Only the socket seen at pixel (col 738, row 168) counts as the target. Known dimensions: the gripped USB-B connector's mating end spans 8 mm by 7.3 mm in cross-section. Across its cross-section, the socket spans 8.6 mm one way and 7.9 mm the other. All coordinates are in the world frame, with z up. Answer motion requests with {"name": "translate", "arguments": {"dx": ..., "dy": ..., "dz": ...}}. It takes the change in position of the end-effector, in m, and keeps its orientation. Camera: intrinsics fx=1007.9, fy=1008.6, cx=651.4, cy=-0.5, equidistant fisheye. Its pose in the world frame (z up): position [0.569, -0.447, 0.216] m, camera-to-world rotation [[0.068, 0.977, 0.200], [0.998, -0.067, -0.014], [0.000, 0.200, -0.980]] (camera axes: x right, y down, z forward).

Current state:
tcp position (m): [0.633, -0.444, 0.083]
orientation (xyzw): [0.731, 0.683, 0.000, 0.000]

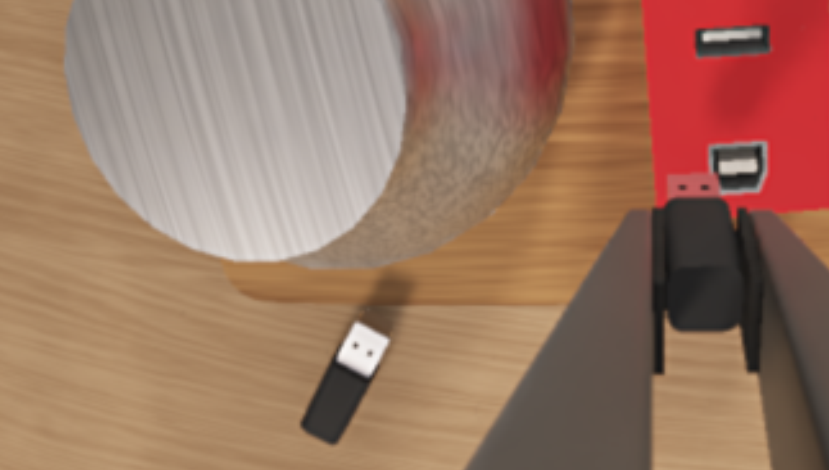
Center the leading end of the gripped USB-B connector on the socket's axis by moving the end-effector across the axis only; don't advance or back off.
{"name": "translate", "arguments": {"dx": 0.000, "dy": 0.008, "dz": 0.000}}

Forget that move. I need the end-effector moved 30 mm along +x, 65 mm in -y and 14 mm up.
{"name": "translate", "arguments": {"dx": 0.030, "dy": -0.065, "dz": 0.014}}
